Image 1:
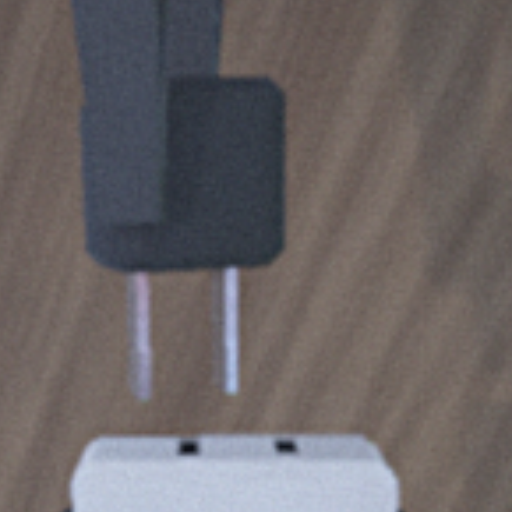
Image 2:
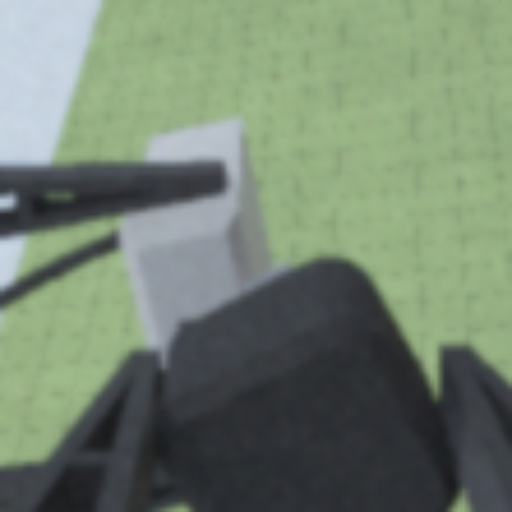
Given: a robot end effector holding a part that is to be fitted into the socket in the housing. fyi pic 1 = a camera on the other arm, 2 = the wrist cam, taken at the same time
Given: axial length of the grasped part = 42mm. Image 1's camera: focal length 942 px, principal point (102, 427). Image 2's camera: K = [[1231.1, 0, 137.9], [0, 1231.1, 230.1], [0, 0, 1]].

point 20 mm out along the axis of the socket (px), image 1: (237, 294)
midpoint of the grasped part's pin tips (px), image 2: (293, 316)
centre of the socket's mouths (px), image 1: (236, 446)
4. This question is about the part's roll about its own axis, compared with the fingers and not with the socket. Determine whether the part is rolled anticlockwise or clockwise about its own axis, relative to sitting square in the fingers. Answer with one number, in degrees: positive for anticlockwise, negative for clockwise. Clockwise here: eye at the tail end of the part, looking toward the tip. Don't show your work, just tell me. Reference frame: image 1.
27.8
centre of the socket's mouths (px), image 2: (216, 369)
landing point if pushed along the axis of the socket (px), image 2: (292, 303)
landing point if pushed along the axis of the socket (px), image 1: (183, 425)
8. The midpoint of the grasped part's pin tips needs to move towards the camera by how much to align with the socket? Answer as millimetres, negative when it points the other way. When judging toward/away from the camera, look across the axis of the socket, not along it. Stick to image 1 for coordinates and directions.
11.8
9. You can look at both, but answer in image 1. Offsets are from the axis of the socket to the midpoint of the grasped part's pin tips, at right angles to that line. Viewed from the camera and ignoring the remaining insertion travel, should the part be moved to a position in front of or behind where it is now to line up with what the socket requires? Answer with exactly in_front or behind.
in_front
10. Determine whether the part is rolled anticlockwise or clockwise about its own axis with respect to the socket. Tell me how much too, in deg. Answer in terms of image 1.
anticlockwise, 17.4°
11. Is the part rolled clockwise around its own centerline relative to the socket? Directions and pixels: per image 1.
no
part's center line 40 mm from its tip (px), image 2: (306, 462)
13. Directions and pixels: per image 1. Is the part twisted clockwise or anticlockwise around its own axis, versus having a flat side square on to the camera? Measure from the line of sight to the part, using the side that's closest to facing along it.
anticlockwise
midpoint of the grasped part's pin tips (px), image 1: (182, 393)
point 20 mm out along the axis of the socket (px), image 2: (212, 436)
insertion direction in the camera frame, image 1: [0.03, 0.97, 0.24]
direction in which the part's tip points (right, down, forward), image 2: [0.09, -0.29, 0.95]
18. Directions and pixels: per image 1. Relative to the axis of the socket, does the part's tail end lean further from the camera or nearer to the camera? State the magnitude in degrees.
nearer, 0.1°
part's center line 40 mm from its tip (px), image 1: (177, 101)
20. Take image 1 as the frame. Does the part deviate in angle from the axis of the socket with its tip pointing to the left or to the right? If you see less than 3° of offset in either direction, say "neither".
neither
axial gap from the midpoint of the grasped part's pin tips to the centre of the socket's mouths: 4.7 mm
